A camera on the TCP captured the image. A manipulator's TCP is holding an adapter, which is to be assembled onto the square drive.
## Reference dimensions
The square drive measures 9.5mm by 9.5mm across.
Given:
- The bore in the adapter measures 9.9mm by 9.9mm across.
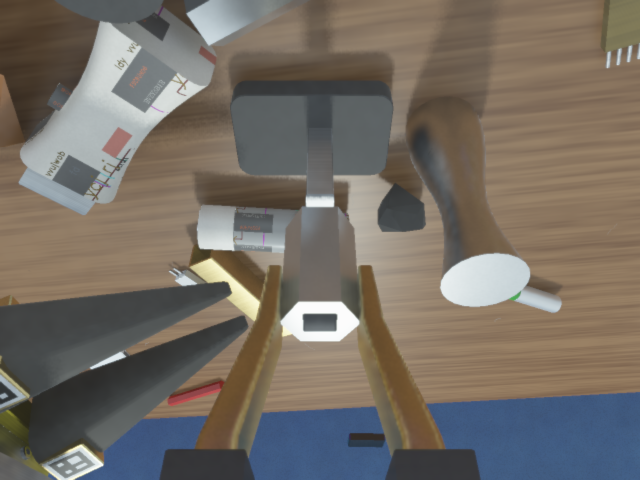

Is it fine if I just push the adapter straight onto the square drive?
Yes. It's lined up and straight, so slide it straight on.
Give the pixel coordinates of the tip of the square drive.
(320, 204)
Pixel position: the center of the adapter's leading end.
(320, 227)
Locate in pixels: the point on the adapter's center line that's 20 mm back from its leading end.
(320, 275)
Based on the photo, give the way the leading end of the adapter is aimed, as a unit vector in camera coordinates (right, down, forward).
[0.00, -0.74, 0.67]
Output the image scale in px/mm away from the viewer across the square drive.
2.1
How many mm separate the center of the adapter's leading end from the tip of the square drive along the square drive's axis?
11.2 mm
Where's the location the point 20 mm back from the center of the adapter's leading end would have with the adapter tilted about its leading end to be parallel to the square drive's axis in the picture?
(320, 275)
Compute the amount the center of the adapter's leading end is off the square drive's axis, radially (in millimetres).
0.0
